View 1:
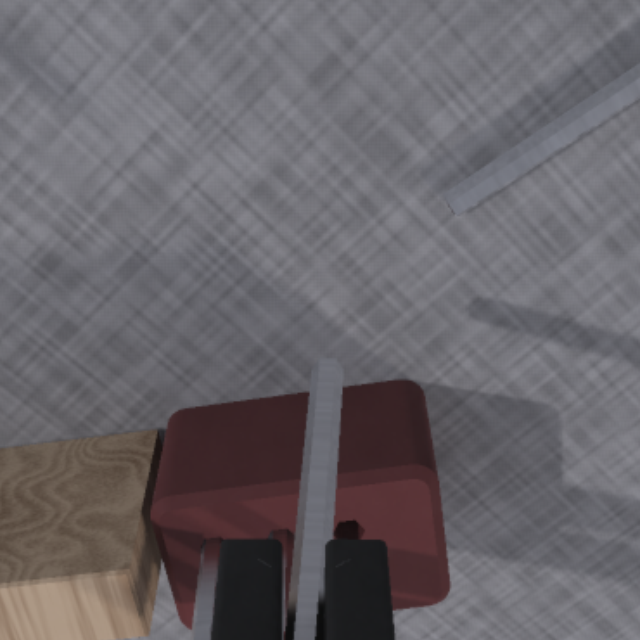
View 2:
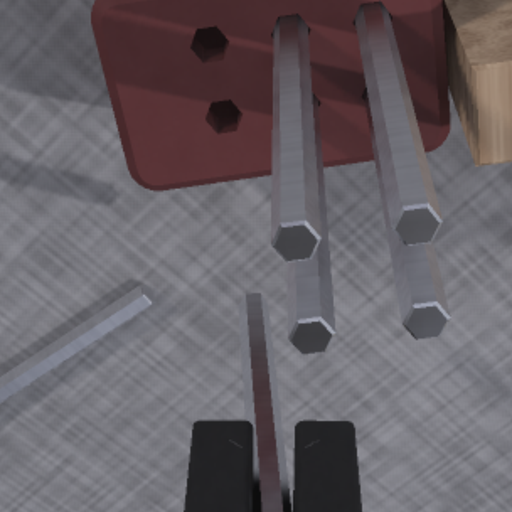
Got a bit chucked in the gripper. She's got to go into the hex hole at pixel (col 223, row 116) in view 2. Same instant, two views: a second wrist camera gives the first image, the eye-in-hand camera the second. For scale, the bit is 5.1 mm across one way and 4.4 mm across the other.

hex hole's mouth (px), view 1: (348, 532)
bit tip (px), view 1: (327, 368)
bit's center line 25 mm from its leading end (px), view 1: (319, 465)
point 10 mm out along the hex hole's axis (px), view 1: (350, 567)
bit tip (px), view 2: (253, 304)
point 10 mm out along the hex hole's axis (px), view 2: (221, 143)
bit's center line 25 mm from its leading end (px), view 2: (259, 376)
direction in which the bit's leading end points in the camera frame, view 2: [-0.07, -0.49, 0.87]
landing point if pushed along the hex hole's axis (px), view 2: (253, 303)
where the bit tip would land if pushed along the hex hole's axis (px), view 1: (327, 366)

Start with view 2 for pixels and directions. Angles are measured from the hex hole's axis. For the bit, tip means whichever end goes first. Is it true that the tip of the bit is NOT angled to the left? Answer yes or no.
no

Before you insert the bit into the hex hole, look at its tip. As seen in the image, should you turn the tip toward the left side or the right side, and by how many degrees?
The right side, 3 degrees

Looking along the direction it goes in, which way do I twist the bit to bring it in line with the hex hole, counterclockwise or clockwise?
Twist it 9° counterclockwise.

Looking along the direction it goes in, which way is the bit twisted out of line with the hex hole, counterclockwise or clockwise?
It's twisted 9° clockwise out of line.

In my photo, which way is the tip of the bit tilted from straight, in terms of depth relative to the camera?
Away from the camera

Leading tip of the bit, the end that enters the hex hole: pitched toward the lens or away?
Away

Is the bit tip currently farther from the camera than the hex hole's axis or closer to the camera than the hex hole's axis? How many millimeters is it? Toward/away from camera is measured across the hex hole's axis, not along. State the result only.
32.8 mm farther

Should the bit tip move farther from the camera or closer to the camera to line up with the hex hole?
closer

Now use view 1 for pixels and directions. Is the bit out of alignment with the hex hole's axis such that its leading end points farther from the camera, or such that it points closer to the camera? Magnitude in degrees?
5 degrees closer

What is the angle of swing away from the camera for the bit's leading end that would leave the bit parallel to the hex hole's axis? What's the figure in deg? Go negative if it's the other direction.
+5
